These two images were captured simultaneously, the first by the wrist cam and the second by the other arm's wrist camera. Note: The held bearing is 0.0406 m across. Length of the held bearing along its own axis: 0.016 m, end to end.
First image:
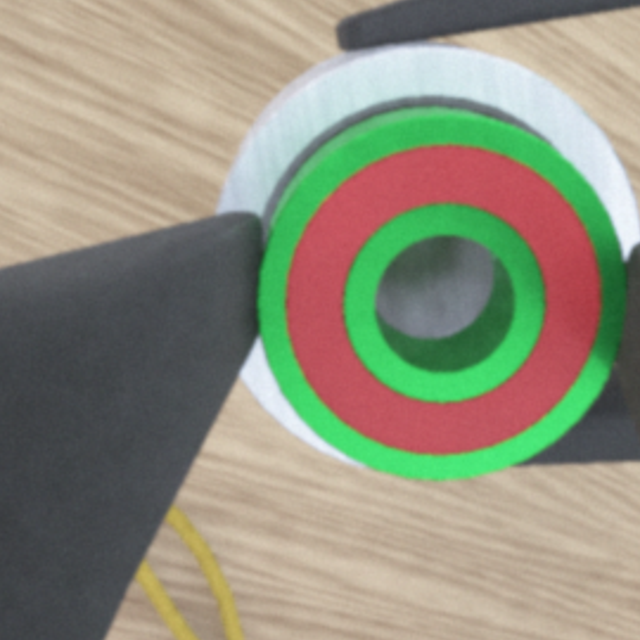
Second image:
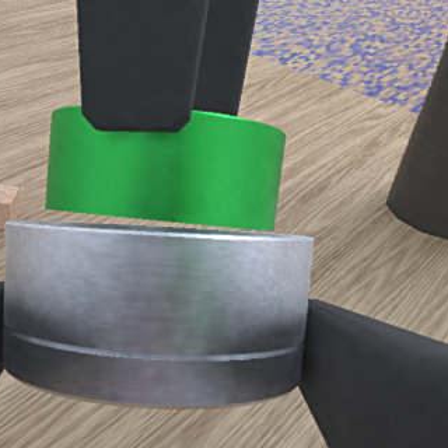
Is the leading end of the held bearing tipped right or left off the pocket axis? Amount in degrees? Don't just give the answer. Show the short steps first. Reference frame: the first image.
Leading end at (430, 276)
10 mm back along its center line: (439, 293)
If it were straight, that would be at (439, 296)
The difference has a component of 0.6 px left
At about 8.76 px/mm, that's 0.6 / 8.76 = 0.1 mm
Its rear end leans asin(0.1 / 10) = 1° that way, so its leading end points right
So: right, 1 degree
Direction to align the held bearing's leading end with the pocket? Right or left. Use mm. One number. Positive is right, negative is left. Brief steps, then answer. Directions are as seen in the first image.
Leading end at (430, 276), pocket at (429, 273)
Gap along the axis ≈ 1.5 mm
Pushed straight in, it lands at (429, 273)
Its miss has a component of 0.8 px left
Scale that way ≈ 8.09 px/mm
Offset = 0.8 / 8.09 = 0.1 mm
So: 0.1
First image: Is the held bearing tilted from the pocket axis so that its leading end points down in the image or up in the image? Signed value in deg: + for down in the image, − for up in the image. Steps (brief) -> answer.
Leading end at (430, 276)
10 mm back along its center line: (439, 293)
If it were straight, that would be at (439, 296)
The difference has a component of 3.6 px up in the image
At about 8.55 px/mm, that's 3.6 / 8.55 = 0.4 mm
Its rear end leans asin(0.4 / 10) = 2° that way, so its leading end points down in the image
So: 2
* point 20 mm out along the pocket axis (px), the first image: (449, 315)
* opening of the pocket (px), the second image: (159, 228)
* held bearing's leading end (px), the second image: (159, 219)
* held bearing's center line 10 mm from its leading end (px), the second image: (164, 162)
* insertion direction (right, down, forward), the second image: [-0.05, 0.98, 0.18]
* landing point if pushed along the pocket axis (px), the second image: (158, 228)
